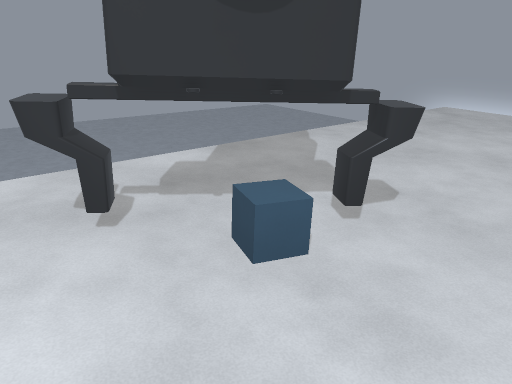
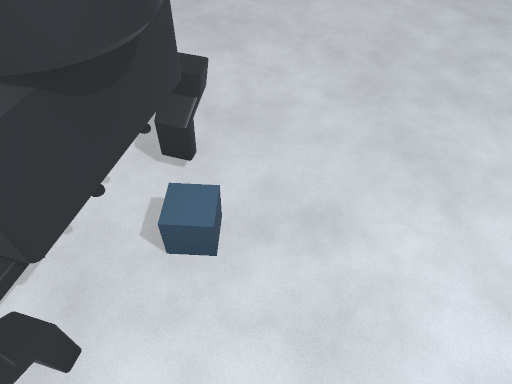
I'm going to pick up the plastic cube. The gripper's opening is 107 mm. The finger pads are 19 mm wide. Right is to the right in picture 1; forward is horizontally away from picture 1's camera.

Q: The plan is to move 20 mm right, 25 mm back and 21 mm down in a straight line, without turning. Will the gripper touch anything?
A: Yes
